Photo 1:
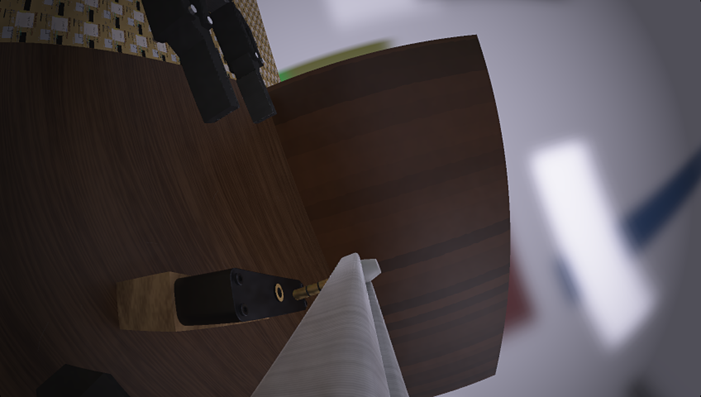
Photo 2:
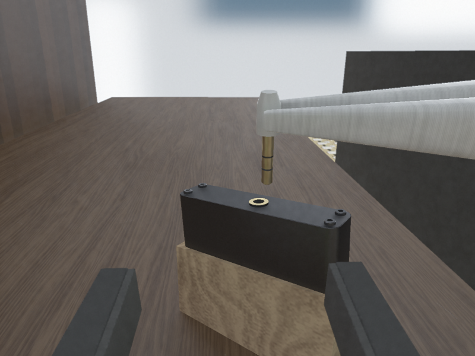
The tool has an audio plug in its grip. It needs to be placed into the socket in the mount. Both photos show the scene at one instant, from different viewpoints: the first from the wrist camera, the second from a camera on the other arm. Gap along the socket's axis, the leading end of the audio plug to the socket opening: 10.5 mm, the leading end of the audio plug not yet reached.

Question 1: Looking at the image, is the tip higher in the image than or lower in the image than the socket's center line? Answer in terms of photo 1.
Lower
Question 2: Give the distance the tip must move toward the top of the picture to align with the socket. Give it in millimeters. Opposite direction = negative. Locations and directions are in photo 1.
3.5
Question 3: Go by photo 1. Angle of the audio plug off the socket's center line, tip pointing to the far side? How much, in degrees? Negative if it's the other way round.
6.5
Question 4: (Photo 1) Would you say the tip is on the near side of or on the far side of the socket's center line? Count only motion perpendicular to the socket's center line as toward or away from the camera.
Near side
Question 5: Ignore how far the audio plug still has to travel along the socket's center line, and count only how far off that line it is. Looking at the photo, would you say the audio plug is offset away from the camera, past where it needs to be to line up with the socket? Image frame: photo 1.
No
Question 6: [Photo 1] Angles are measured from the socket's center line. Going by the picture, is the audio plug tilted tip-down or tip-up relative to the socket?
tip-down
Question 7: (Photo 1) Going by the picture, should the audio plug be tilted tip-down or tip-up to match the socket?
tip-up
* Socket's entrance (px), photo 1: [279, 292]
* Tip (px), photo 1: [294, 295]
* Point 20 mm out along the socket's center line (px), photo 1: [310, 286]
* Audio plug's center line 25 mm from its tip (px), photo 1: [333, 282]
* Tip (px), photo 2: [266, 183]
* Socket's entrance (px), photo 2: [258, 201]
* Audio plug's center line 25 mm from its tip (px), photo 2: [267, 141]
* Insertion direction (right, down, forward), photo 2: [0.05, 0.96, 0.29]
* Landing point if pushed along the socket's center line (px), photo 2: [267, 200]
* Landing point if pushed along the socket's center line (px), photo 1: [278, 298]
